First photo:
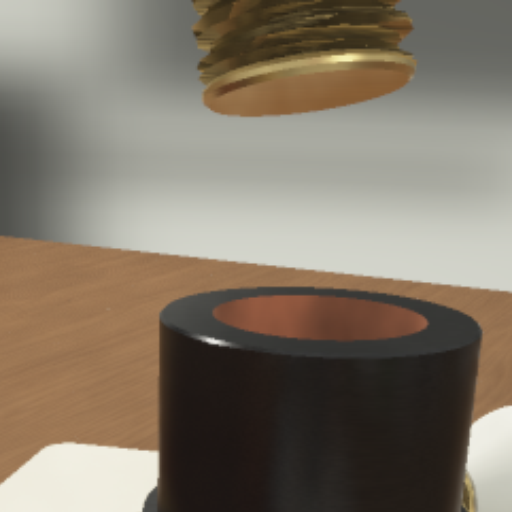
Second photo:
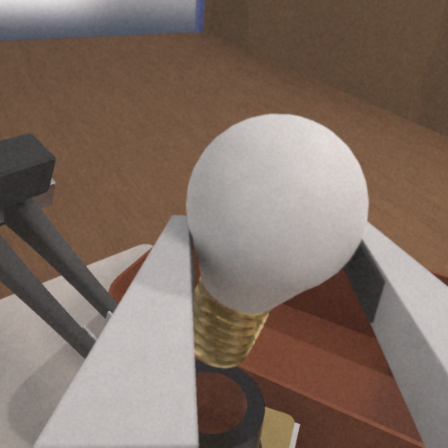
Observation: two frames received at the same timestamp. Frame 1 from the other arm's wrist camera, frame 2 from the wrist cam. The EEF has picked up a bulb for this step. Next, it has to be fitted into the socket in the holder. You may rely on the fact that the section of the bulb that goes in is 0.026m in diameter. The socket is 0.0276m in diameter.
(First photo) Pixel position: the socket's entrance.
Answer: (319, 315)

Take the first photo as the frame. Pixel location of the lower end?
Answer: (308, 94)

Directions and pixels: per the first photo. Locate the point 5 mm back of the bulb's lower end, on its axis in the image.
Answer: (304, 49)

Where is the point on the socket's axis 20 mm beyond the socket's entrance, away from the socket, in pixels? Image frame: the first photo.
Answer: (330, 152)

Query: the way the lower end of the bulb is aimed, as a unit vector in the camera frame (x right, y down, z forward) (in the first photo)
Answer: [0.12, 0.98, 0.17]

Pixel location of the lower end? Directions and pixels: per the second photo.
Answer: (214, 340)

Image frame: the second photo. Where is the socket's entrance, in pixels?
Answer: (209, 401)

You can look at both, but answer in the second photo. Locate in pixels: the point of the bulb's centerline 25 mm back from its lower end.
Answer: (238, 287)

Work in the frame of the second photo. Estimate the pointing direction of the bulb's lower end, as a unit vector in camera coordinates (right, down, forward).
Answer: [-0.30, 0.82, 0.49]

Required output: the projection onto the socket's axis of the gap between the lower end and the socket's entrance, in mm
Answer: 26.5

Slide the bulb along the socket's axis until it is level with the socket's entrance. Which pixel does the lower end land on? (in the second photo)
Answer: (209, 392)

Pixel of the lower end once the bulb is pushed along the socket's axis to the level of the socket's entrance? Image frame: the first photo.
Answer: (295, 318)

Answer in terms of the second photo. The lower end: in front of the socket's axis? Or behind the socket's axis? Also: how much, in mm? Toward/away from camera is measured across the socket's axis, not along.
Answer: 4.0 mm behind

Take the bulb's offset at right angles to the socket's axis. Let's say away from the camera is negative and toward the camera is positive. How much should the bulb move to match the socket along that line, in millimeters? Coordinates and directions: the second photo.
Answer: +4.0 mm

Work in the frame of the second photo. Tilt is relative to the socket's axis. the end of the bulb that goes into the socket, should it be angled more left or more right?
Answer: right

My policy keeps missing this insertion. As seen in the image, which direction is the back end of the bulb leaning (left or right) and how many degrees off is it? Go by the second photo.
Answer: Right, 15 degrees

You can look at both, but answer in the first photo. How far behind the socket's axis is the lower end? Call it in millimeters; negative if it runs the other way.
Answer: -2.6

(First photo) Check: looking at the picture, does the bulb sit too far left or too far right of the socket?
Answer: Too far left
